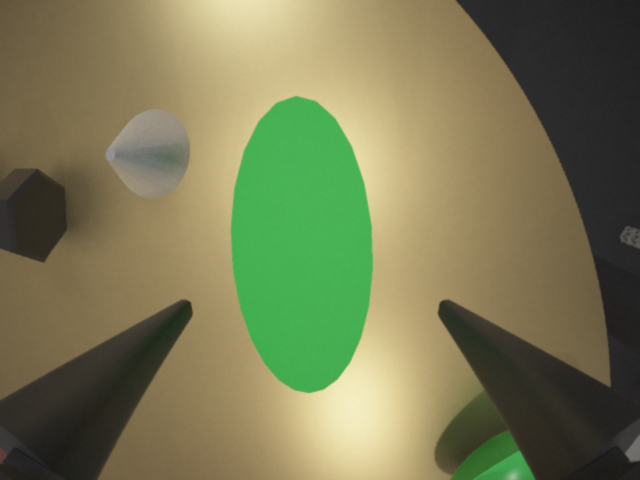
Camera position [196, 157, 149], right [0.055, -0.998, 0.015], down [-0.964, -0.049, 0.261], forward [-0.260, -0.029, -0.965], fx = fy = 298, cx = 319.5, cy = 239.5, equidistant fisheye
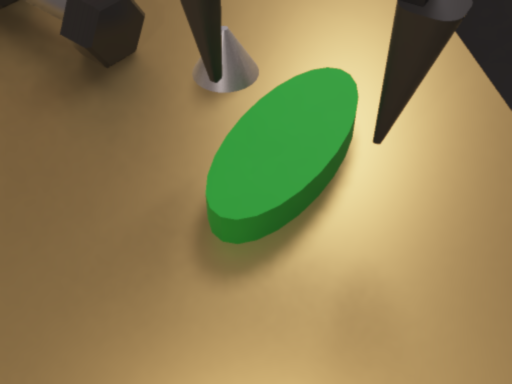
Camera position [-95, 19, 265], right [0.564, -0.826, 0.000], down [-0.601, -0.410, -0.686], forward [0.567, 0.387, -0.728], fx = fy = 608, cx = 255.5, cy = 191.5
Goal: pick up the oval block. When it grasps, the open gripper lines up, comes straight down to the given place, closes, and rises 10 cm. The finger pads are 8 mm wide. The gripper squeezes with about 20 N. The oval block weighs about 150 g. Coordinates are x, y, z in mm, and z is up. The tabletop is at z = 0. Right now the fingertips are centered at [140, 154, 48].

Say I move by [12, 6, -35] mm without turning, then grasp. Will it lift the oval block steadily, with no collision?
Yes

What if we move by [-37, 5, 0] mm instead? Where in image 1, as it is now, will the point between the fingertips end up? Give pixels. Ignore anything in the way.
[300, 382]

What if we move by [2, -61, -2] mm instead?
[459, 307]

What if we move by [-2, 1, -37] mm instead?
[313, 280]
